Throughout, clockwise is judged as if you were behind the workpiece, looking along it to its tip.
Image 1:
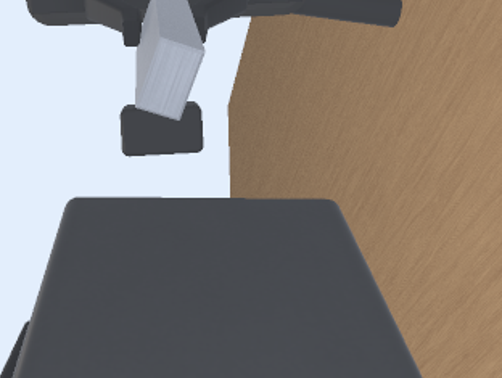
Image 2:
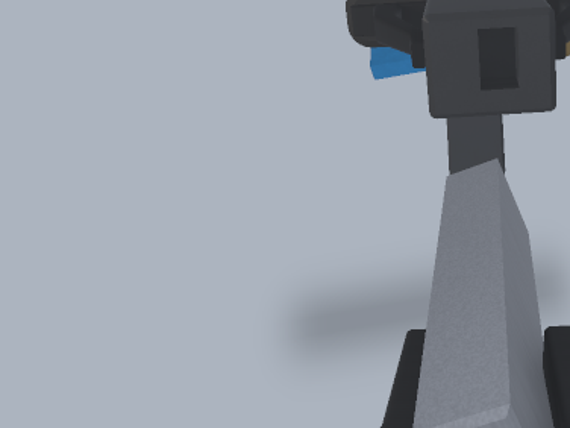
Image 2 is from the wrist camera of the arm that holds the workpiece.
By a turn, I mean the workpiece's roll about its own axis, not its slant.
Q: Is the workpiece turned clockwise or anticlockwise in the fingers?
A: Anticlockwise
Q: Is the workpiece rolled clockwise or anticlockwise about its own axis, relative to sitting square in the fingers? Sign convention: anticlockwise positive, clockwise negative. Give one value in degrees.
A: 22
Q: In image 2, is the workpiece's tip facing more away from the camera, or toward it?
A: Away
